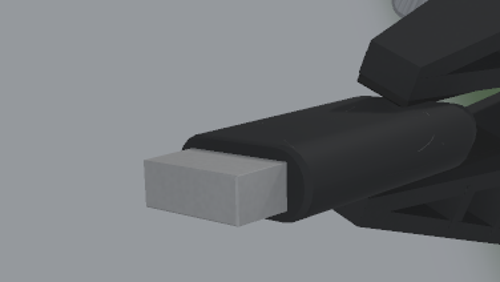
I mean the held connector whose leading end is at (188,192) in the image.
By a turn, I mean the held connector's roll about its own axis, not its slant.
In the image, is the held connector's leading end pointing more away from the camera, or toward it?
Toward

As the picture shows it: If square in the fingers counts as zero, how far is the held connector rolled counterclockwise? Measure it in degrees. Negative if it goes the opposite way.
23
